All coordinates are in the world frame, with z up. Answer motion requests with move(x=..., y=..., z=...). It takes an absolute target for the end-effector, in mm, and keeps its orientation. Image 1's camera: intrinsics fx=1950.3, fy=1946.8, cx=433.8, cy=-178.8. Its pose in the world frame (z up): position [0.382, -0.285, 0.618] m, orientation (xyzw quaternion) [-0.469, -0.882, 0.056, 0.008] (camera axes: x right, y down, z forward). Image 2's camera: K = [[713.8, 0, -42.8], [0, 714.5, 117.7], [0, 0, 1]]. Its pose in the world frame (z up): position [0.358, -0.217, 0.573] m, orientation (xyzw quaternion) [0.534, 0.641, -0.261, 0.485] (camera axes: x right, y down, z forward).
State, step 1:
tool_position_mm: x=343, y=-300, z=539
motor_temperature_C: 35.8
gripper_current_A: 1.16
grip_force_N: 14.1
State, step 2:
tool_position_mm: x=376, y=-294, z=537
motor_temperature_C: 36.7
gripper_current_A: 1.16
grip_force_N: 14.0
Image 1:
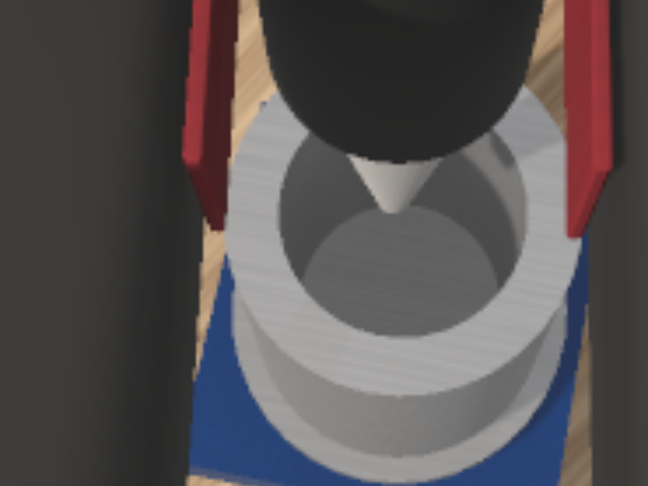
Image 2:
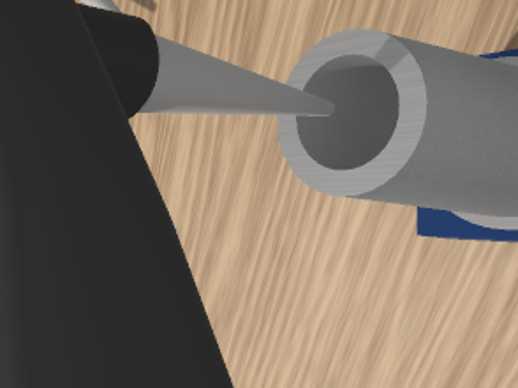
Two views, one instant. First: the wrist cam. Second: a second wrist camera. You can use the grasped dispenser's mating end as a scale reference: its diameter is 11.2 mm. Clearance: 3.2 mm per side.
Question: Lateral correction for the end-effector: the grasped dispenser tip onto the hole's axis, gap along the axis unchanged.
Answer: move(x=376, y=-293, z=537)
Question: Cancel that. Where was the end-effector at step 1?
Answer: x=343, y=-300, z=539
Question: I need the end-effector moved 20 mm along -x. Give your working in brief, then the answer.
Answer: Now at x=376, y=-294, z=537
Move by x=-20, y=0, z=0
x: 376 - 20 = 356
y: -294 + 0 = -294
z: 537 + 0 = 537
Answer: move(x=356, y=-294, z=537)
